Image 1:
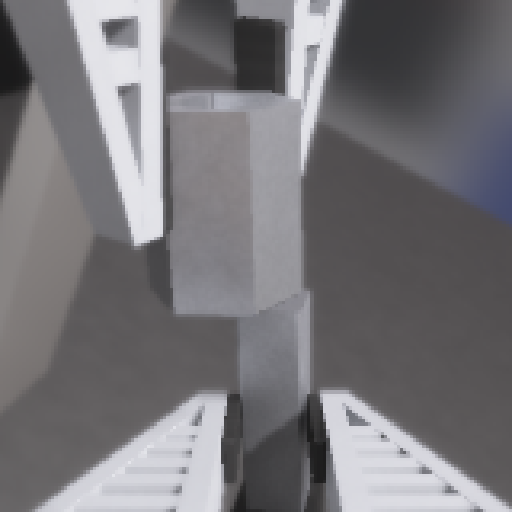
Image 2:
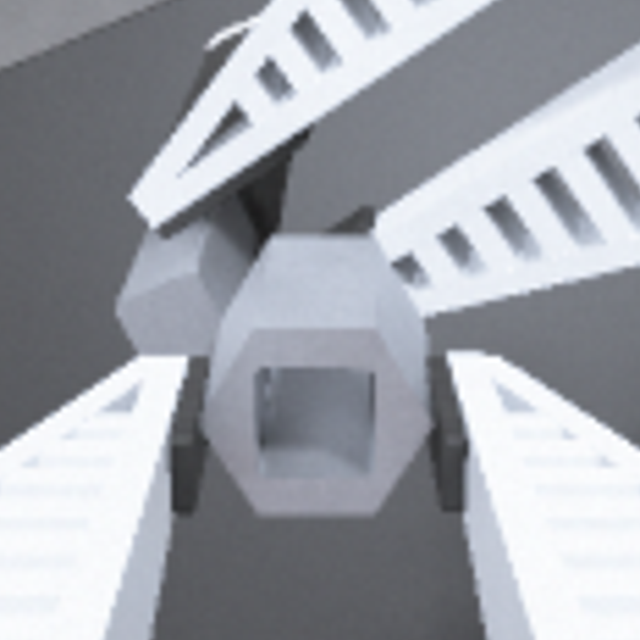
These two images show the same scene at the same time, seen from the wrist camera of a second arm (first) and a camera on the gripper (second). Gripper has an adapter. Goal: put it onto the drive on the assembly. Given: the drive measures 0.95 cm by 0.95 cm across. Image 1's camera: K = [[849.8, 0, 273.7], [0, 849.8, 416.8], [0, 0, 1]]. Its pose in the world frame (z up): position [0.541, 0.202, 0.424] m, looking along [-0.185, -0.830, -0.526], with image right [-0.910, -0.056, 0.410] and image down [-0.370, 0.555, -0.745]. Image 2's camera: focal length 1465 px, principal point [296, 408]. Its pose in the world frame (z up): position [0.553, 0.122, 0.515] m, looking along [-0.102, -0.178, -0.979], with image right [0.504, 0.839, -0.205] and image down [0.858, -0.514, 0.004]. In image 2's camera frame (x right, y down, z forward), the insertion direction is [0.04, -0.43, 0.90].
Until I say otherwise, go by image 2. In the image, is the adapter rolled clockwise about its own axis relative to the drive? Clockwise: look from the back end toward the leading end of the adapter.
Yes

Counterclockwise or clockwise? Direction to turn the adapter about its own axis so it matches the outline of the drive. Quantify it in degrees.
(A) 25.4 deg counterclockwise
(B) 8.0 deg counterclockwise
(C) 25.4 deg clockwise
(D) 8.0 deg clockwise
A

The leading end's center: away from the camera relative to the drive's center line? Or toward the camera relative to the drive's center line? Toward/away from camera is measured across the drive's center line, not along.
Toward

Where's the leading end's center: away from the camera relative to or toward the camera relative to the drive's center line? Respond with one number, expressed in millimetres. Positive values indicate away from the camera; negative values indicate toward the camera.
-6.7

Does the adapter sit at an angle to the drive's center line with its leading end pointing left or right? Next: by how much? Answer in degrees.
Right, 0.2 deg

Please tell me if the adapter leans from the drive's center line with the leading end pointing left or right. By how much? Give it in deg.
Right, 0.2 deg

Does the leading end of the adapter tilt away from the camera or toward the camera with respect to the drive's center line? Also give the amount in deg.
Away, 0.1 deg
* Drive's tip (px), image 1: [273, 299]
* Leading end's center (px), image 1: [225, 292]
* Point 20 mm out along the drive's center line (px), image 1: [269, 158]
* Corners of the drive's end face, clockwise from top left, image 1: [248, 287], [310, 289], [300, 312], [234, 309]
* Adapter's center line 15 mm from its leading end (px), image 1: [219, 172]
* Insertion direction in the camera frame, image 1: [0.02, 0.88, 0.47]
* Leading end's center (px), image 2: [323, 319]
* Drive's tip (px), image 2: [175, 328]
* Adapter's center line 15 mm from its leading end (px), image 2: [318, 383]
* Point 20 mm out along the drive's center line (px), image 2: [148, 413]
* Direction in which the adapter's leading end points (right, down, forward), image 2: [0.05, -0.42, 0.90]
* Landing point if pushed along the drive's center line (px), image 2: [325, 295]
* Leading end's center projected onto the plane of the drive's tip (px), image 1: [228, 339]

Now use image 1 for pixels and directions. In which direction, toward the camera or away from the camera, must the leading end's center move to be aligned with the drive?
Away
